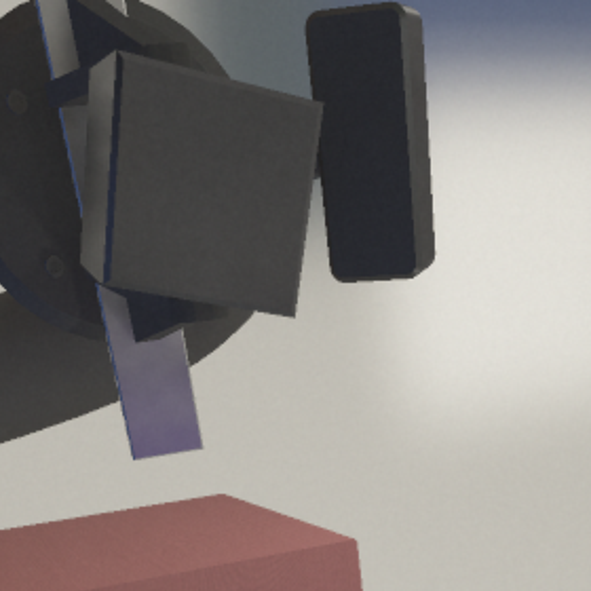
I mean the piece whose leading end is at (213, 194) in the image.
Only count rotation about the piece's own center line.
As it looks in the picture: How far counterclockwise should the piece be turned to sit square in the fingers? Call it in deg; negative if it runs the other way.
16
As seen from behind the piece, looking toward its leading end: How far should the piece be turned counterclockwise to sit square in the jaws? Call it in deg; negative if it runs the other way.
-16
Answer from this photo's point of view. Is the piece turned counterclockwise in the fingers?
No
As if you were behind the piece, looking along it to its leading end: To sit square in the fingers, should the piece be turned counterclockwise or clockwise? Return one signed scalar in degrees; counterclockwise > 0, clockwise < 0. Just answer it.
-16
